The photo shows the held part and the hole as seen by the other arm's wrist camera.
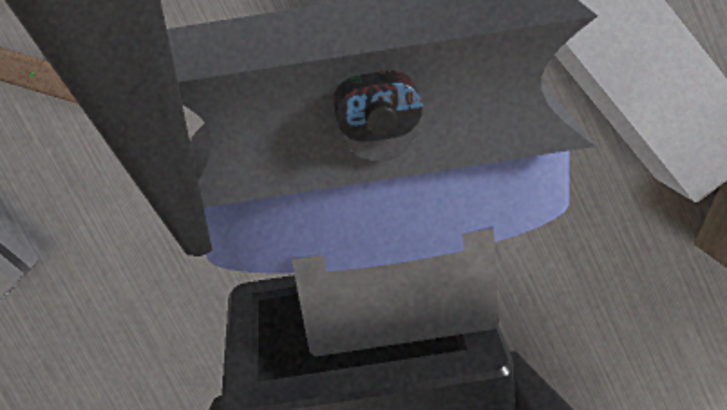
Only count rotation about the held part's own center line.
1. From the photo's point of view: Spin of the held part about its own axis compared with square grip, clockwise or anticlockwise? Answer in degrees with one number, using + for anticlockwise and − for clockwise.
-26
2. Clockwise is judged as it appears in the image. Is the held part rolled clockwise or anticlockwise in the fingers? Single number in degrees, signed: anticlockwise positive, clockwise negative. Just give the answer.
-26
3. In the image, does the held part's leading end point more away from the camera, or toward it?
away
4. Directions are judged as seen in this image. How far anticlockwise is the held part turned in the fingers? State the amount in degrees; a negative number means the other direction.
-26
